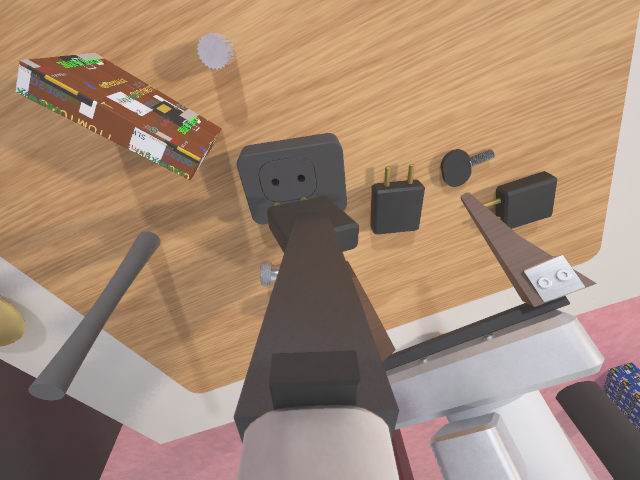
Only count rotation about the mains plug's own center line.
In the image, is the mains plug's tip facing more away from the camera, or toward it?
Away

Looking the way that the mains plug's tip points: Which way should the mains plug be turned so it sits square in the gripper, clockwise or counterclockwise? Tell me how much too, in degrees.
0°

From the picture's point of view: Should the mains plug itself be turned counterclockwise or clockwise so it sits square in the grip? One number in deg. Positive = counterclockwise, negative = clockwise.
0
